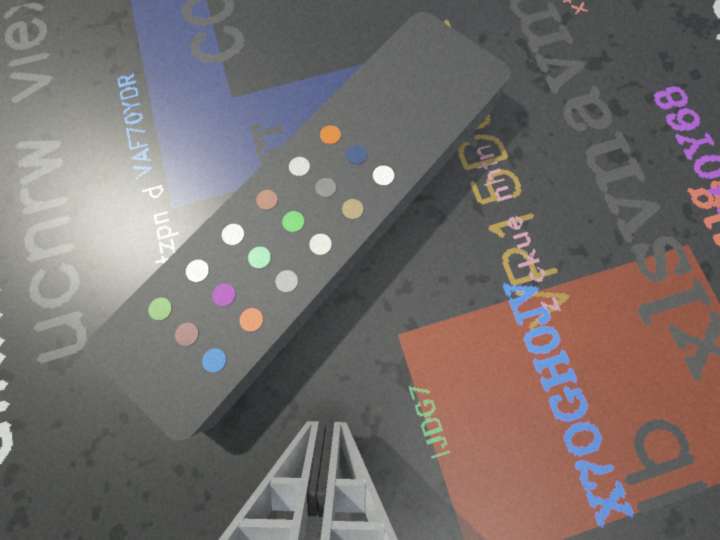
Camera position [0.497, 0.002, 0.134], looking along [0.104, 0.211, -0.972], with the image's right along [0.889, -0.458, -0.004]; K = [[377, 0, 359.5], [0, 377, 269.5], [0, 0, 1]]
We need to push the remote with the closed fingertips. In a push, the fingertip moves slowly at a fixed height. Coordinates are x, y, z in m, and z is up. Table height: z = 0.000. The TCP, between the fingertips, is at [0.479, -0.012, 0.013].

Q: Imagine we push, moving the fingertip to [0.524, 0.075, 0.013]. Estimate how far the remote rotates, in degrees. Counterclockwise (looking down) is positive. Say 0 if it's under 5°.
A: 0

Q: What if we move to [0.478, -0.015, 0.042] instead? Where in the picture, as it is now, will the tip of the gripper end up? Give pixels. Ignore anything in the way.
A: [318, 473]

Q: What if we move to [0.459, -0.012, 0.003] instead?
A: [275, 456]

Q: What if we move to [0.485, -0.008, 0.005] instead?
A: [341, 408]
